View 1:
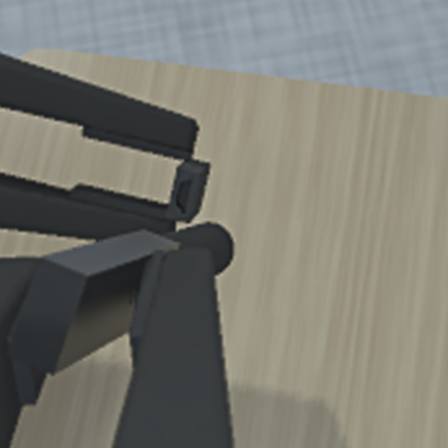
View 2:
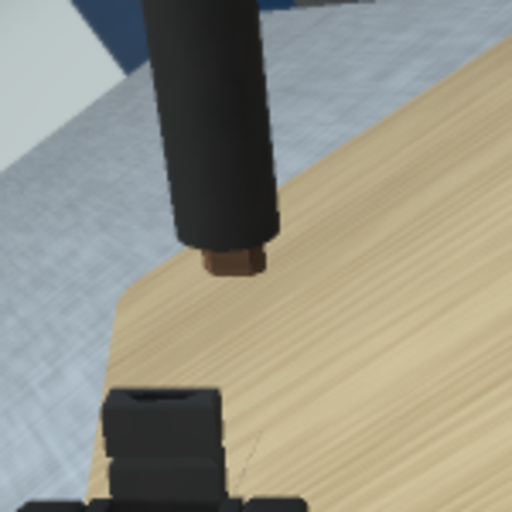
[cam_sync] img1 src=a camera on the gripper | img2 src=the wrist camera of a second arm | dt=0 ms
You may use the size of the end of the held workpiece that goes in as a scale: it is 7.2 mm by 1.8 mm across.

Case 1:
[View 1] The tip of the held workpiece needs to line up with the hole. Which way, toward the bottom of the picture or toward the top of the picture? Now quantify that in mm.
9.6 mm up
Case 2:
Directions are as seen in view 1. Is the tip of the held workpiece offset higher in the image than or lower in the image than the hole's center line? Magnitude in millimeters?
9.6 mm lower
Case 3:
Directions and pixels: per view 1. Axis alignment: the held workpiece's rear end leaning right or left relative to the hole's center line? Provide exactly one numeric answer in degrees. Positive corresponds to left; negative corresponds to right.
8
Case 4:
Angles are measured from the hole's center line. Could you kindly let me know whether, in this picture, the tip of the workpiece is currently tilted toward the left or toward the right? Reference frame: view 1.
The tip is tilted toward the right.
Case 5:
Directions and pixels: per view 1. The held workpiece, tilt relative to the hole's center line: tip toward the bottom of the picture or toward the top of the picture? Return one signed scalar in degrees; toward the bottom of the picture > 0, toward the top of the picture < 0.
4
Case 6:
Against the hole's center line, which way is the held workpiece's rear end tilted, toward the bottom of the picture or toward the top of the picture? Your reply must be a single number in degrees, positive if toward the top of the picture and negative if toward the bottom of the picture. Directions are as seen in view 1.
4
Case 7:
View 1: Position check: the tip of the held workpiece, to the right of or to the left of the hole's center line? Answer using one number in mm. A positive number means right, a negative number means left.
7.7
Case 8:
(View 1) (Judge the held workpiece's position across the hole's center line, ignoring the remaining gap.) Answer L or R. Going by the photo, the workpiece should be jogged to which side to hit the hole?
L
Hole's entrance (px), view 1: (183, 195)
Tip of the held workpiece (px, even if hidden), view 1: (214, 246)
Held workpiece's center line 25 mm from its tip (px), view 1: (181, 260)
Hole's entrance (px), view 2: (161, 395)
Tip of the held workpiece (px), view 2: (234, 273)
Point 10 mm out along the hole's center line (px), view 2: (153, 307)
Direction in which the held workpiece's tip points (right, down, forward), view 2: [0.00, 0.83, 0.56]
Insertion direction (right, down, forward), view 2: [-0.02, 0.91, 0.42]
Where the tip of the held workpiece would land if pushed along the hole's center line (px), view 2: (239, 362)
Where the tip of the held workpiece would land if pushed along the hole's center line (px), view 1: (219, 238)
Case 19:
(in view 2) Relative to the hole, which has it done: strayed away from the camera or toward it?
away
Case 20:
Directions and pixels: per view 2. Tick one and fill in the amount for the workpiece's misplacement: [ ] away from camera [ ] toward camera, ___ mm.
Away from camera, 8.6 mm
